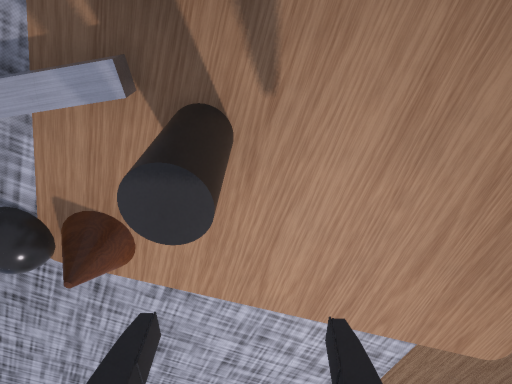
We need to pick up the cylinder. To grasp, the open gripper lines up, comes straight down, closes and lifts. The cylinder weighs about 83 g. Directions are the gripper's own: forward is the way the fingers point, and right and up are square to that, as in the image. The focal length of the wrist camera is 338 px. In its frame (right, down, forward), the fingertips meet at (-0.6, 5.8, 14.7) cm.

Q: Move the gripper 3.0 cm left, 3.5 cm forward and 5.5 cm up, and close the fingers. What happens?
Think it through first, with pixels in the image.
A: Open fingertips: (97, 173) and (260, 175)
Their height above the table: 5.8 cm
Way in: clear.
The fingers overlap it by 2.2 cm from their tips.
Width at the pads: 3.8 cm
Once gripped, the pads press on it head-on.
Weight: about 83 g
Center of mass: (187, 163), 0.3 cm horizontally from the middle of where it's gripped
The pads can hold that.
Answer: It's held firmly, and lifts cleanly.
